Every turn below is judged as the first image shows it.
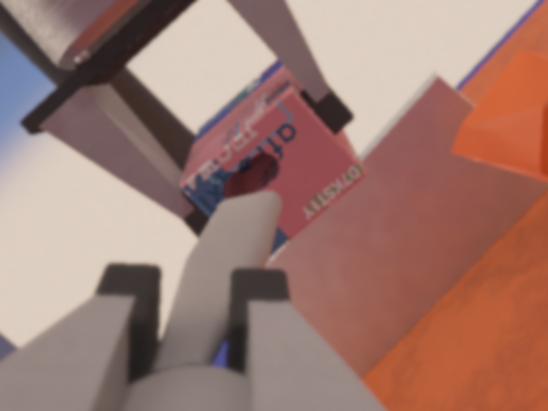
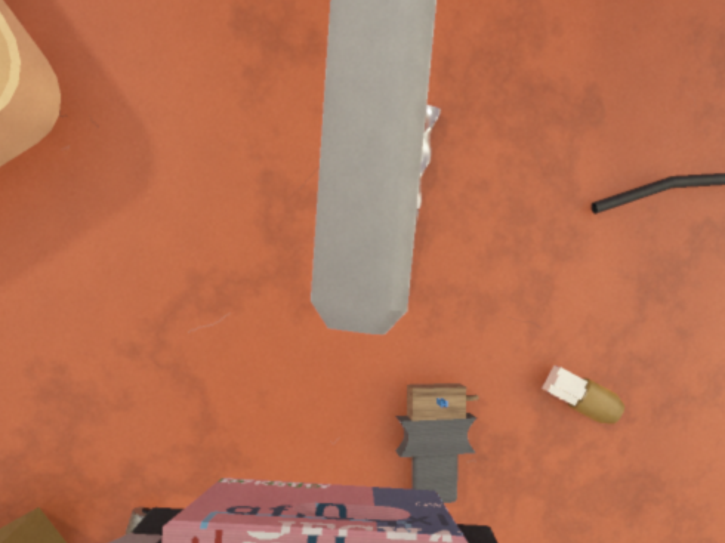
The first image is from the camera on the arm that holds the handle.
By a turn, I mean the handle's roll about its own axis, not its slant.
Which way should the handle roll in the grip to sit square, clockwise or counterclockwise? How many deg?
Clockwise, 17.1 degrees
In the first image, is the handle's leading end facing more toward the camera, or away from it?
Away
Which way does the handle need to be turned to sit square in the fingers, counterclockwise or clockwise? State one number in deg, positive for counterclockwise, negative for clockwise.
-17.1
